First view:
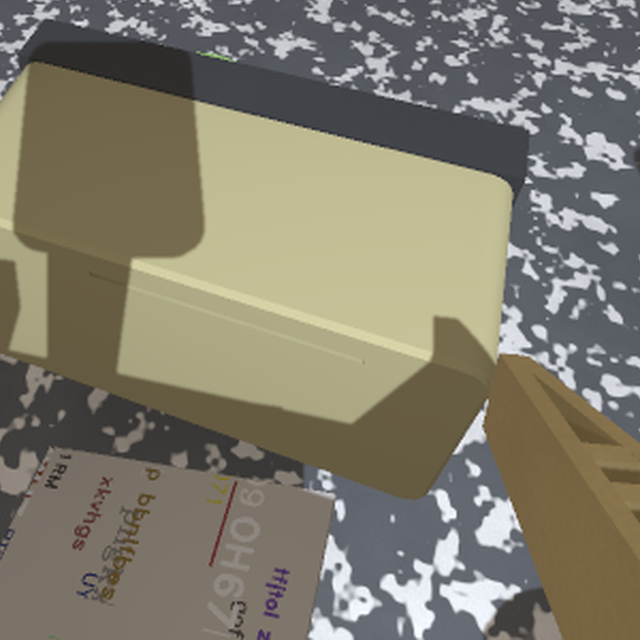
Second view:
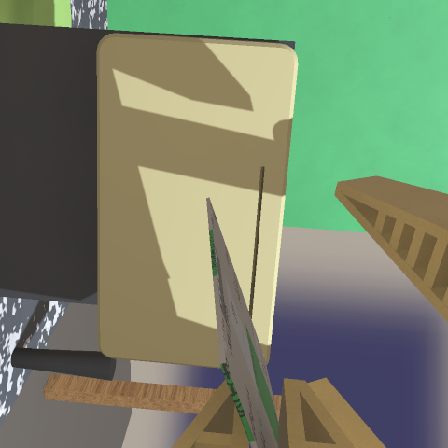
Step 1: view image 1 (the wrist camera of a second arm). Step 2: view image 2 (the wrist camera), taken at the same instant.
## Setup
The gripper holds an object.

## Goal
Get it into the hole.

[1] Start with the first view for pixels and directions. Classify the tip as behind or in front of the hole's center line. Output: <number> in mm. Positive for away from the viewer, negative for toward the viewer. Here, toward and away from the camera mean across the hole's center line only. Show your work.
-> The first view: tip at (180, 468), hole at (220, 315)
The second view: tip at (236, 281), hole at (256, 245)
Let g be the gap along the axis, d the offset away from the first view's camera, and s the offset to the right in the first view
s ≈ 2.6 mm
In the first view it looks 26.1 mm out along the axis: 0.88 g + 0.48 d = 26.1
In the second view it looks -5.4 mm across the axis (right is positive): -0.98 d - 0.19 s = -5.4
Solving: g = 26.9 mm, d = 5.0 mm
=> 5.0
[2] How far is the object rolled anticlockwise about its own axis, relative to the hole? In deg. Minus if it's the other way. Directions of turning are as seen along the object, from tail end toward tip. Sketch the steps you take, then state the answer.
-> Across its tip, its midline runs from (58, 447) to (327, 492)
Matched to the hole, that would run from (45, 418) to (329, 523)
So it's rolled about 21° anticlockwise
=> 21
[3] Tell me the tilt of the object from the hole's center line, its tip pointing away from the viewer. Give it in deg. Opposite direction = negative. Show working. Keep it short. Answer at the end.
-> If it were straight, the object would be seen about 72° from end-on
It's seen about 65° from end-on
Its tail end leans 72 - 65 = 7° toward the viewer, so its tip points away from the viewer
=> 7
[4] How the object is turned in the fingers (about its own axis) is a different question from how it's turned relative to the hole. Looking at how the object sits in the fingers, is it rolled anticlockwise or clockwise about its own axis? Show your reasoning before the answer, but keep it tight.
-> Across its tip, its midline runs from (58, 447) to (327, 492)
Square in the fingers, that would run from (45, 418) to (329, 523)
So it's rolled about 21° anticlockwise
=> Anticlockwise
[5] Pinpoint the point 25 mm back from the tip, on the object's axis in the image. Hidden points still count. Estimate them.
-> (123, 624)
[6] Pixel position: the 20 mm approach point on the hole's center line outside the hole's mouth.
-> (183, 413)
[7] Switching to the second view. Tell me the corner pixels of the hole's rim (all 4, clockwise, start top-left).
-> (260, 169), (264, 170), (252, 316), (248, 315)
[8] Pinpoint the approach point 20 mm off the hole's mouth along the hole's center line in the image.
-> (255, 267)
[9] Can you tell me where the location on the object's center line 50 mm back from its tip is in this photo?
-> (253, 376)
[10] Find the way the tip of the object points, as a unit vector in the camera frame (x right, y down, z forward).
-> [-0.04, -0.32, 0.95]
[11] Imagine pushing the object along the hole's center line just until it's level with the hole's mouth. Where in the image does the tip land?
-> (240, 249)
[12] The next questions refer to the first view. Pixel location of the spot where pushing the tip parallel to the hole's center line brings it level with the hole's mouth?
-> (228, 332)
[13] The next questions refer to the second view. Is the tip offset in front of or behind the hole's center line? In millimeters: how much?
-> Behind, 1.8 mm
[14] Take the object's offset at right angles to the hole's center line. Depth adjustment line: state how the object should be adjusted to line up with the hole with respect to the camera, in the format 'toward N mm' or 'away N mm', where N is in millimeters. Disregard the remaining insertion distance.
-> toward 1.8 mm
